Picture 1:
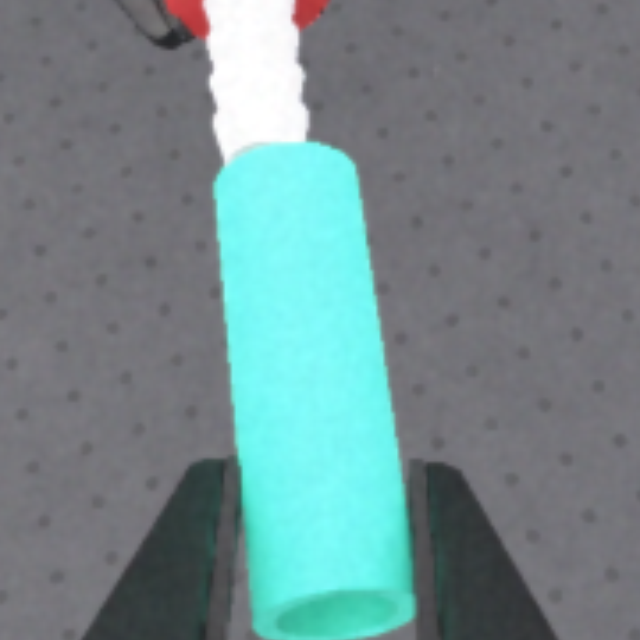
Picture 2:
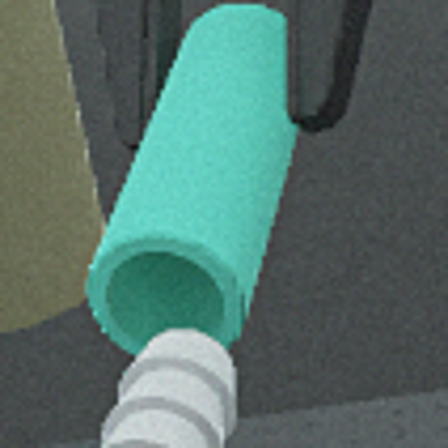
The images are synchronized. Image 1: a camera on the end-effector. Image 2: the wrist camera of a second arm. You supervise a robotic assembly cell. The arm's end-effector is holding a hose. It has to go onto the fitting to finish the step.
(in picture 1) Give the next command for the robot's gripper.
Move the hose 1.6 mm left and 3.1 mm farther from the camera. Then guide it straight on.
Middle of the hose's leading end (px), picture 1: (285, 179)
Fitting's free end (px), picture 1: (264, 160)
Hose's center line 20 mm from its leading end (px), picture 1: (312, 406)
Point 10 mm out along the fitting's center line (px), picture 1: (274, 264)
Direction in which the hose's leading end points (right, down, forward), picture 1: [-0.11, -0.78, 0.62]
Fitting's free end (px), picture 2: (188, 367)
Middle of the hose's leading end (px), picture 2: (164, 302)
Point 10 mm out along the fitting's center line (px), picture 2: (216, 284)
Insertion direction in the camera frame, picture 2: [-0.26, 0.44, -0.86]
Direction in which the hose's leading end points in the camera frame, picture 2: [-0.25, 0.44, -0.86]
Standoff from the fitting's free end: 3.9 mm
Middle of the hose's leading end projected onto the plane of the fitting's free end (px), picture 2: (153, 335)
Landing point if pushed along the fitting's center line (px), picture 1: (281, 139)
